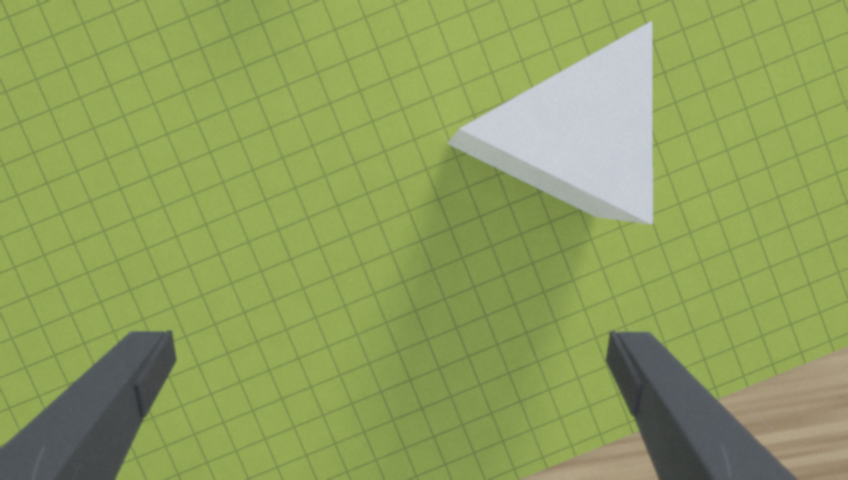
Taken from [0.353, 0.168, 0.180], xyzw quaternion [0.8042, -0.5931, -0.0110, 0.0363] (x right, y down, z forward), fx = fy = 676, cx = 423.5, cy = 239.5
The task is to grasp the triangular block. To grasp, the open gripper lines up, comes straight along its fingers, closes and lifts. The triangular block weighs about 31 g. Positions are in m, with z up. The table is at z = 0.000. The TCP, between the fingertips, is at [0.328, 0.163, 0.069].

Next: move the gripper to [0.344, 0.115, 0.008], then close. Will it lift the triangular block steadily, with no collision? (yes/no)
no

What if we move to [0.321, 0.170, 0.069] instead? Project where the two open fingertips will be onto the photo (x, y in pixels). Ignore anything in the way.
[119, 375] and [551, 375]

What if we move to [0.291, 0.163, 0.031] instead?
[187, 462] and [506, 460]
